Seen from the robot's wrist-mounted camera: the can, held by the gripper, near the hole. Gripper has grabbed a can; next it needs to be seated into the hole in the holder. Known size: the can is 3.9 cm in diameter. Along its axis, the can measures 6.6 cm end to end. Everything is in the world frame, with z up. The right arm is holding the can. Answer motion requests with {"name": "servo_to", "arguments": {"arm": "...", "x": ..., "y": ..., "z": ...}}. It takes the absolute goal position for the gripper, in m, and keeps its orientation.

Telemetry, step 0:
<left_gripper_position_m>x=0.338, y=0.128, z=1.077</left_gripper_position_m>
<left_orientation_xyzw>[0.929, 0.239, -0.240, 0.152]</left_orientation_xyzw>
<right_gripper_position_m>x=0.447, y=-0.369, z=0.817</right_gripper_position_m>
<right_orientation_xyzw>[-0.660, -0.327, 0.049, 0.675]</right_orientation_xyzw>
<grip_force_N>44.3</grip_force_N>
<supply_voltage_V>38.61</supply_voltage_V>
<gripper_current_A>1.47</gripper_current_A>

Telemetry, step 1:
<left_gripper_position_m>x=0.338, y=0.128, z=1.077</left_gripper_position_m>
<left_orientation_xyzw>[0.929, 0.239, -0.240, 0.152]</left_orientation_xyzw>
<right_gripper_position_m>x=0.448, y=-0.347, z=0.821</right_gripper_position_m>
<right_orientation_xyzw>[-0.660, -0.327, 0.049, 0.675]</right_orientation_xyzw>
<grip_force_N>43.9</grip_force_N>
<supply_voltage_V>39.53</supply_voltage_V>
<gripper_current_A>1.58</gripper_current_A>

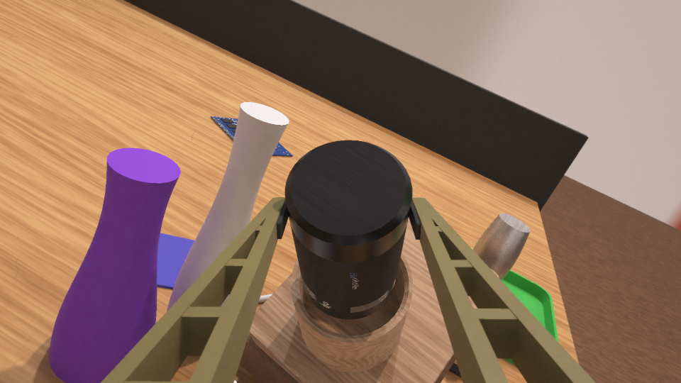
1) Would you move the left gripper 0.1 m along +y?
{"name": "servo_to", "arguments": {"arm": "left", "x": 0.338, "y": 0.228, "z": 1.077}}
